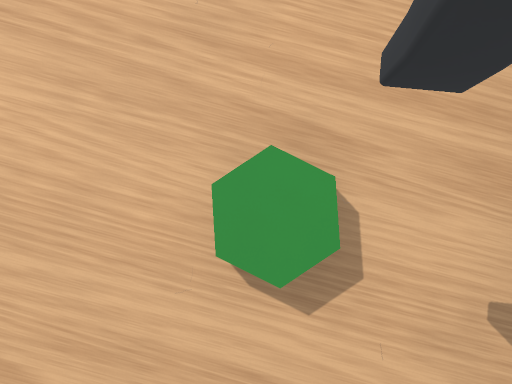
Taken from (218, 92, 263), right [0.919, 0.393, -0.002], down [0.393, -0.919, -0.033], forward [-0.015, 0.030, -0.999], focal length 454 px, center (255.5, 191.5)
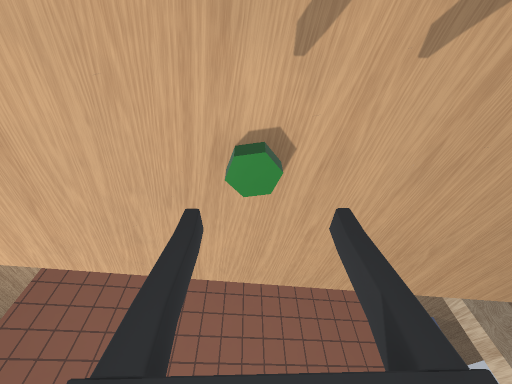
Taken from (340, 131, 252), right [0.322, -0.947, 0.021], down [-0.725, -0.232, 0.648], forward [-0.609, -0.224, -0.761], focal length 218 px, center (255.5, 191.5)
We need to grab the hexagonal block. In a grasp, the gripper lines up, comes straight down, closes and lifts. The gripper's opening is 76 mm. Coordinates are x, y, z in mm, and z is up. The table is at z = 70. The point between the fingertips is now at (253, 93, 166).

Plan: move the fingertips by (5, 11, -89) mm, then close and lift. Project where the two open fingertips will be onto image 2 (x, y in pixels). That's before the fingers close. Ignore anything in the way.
(207, 136) and (295, 136)

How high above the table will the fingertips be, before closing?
7 mm

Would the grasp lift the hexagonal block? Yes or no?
No

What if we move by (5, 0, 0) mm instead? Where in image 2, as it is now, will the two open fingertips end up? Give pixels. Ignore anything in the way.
(203, 213) and (337, 213)

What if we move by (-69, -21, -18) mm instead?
(216, 261) and (304, 260)

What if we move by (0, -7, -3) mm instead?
(213, 218) and (340, 218)

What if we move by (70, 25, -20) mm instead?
(178, 66) and (355, 69)

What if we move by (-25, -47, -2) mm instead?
(263, 254) and (370, 253)

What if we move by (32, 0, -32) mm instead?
(219, 146) and (345, 146)

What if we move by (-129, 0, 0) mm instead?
(178, 309) and (259, 308)
